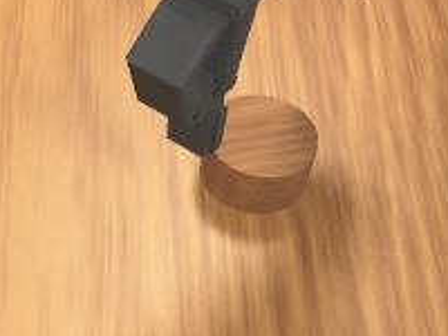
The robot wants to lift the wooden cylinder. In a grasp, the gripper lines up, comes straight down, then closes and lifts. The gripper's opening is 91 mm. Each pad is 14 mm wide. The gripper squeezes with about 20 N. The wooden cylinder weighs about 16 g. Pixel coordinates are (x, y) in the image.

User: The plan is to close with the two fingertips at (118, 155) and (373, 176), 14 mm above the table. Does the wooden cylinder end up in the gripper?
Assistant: Yes
